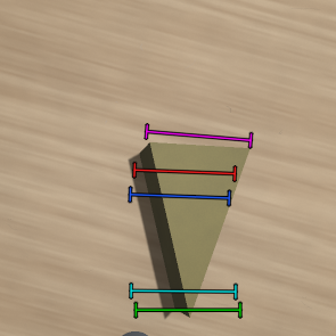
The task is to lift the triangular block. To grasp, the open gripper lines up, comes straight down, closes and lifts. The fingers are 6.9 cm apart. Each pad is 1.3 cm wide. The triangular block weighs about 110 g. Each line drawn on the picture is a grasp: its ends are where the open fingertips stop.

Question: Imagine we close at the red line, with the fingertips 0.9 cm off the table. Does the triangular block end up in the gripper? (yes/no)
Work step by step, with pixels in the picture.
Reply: Open fingertips: (134, 169) and (234, 173)
Way in: clear.
The fingers overlap it by 2.8 cm from their tips.
Width at the pads: 5.9 cm
Once gripped, the pads press on it about 15° from head-on.
Weight: about 110 g
Center of mass: (188, 205), 2.4 cm horizontally from the middle of where it's gripped
The pads can hold that.
Answer: yes
